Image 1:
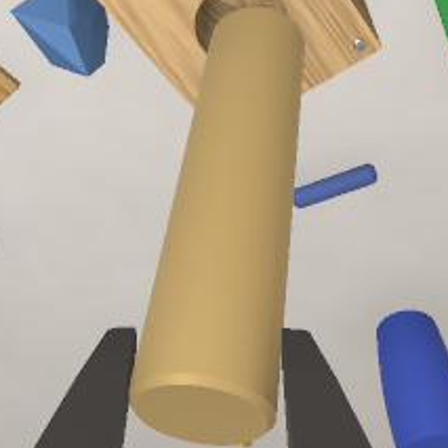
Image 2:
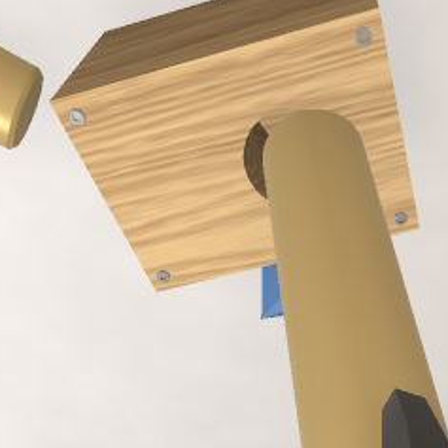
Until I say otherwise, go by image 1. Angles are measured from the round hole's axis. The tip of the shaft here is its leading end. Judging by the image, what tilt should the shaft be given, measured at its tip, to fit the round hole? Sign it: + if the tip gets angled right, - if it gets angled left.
-7°

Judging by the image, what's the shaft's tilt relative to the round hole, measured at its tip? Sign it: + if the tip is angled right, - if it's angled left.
7°

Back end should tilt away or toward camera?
toward

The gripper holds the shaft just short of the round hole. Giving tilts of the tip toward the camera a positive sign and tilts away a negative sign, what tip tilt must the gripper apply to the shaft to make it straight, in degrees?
-9°

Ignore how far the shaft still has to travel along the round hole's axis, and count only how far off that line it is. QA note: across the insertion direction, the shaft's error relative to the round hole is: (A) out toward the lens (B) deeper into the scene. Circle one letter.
B

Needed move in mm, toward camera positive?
4.5 mm

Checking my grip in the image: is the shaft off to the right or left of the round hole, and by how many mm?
Right, 4.9 mm

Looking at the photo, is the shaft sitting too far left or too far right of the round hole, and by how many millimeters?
Too far right, 4.9 mm

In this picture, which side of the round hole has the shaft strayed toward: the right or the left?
It has strayed toward the right.
